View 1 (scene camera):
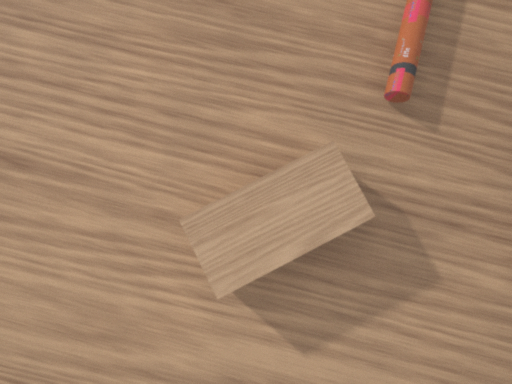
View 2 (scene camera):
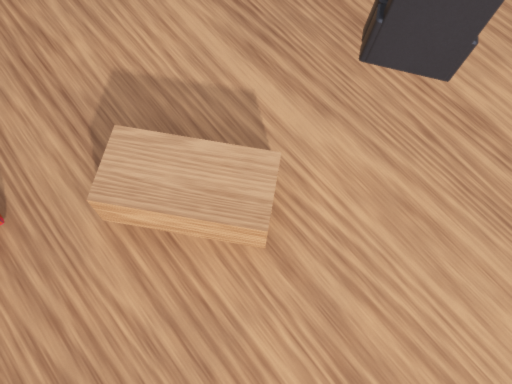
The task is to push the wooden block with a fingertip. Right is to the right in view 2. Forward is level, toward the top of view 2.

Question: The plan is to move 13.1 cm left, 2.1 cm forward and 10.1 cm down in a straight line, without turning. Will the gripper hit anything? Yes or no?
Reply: No
